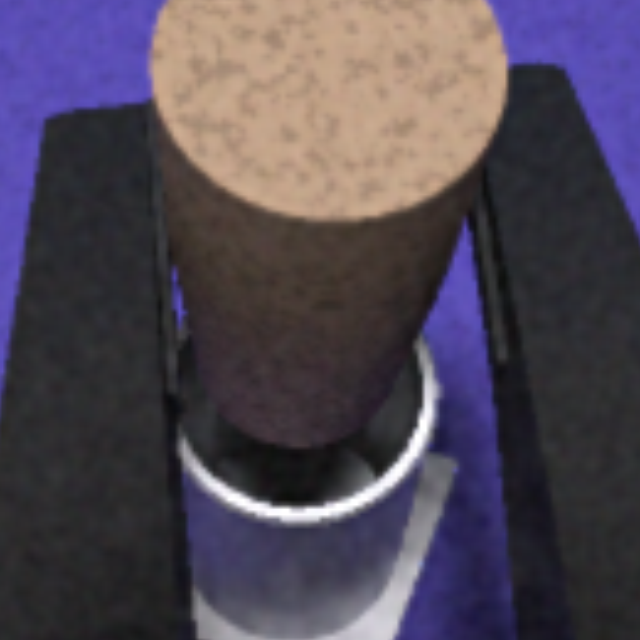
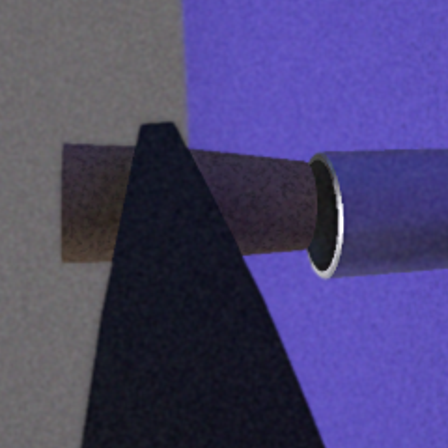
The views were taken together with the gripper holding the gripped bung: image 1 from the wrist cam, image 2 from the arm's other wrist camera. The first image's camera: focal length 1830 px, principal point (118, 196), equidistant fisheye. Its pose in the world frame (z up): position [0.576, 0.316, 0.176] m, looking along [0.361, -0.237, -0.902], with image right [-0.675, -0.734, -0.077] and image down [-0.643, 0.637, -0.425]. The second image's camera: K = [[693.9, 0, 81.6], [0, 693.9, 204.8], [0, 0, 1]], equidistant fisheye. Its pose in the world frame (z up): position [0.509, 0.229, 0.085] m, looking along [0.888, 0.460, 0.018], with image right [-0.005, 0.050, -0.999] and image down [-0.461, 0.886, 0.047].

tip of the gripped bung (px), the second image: (302, 205)
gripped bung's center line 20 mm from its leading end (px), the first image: (311, 227)
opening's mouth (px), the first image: (298, 387)
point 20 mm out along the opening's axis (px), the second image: (202, 221)
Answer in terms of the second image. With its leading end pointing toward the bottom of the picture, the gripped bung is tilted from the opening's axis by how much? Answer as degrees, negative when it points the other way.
3
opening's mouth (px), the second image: (318, 215)
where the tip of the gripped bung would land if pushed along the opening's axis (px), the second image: (317, 205)
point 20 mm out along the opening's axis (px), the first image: (303, 285)
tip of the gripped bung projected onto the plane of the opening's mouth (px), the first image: (297, 363)
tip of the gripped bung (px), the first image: (297, 351)
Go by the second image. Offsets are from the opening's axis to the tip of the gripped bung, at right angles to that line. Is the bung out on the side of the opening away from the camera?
Yes
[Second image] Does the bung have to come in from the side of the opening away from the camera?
Yes
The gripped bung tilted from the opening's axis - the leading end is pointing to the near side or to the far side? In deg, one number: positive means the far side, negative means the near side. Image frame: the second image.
1
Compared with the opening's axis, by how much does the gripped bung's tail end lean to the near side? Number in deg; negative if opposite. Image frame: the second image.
1
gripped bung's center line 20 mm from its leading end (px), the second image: (185, 204)
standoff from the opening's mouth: 2.6 mm
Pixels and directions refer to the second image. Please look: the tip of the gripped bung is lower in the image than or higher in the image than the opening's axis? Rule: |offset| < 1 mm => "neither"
higher
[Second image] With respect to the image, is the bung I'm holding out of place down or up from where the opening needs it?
up
